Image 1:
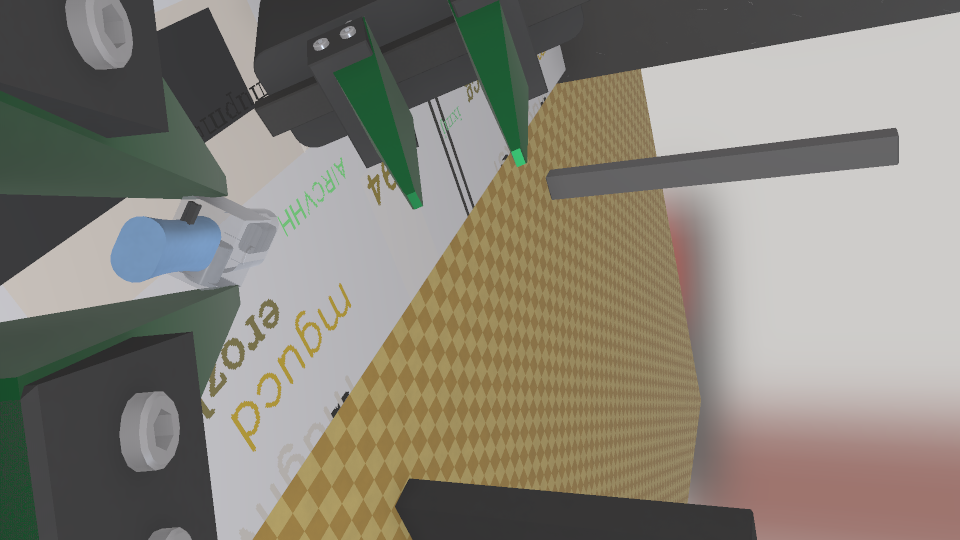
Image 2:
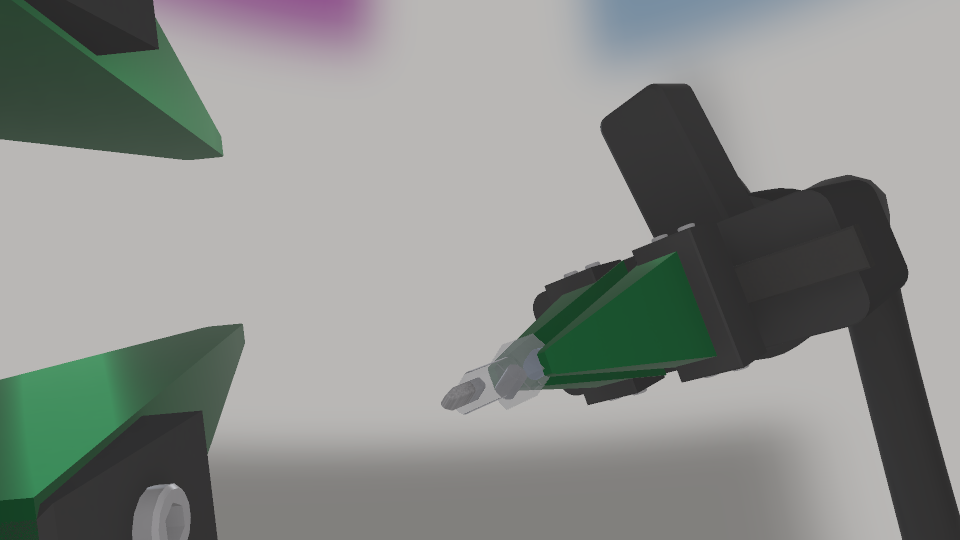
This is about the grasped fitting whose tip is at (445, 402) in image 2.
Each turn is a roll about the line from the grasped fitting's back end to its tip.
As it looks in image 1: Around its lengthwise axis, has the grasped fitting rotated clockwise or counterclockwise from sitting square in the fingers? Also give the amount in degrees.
Clockwise, 31°
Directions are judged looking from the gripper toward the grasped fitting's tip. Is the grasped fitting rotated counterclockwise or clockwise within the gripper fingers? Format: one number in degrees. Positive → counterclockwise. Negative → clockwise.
-31
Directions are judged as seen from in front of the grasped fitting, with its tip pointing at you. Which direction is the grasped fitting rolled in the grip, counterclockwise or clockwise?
Counterclockwise
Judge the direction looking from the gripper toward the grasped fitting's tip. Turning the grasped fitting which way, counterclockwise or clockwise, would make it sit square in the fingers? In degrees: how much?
Counterclockwise, 31°
